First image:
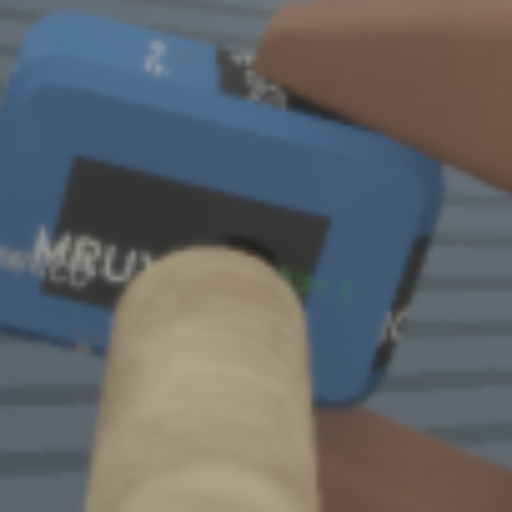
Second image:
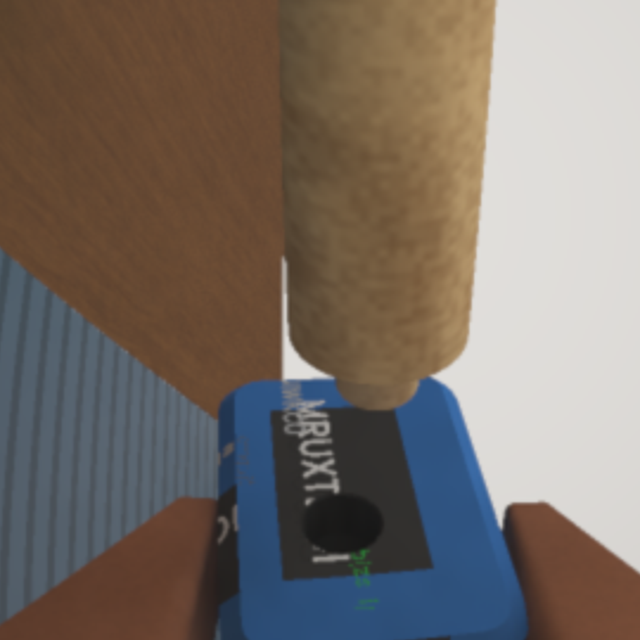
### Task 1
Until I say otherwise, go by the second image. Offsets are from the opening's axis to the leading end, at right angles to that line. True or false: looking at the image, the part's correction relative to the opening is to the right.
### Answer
False

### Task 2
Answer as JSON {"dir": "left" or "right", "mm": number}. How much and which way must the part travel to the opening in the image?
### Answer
{"dir": "left", "mm": 2.7}

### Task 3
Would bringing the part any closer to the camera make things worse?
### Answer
No
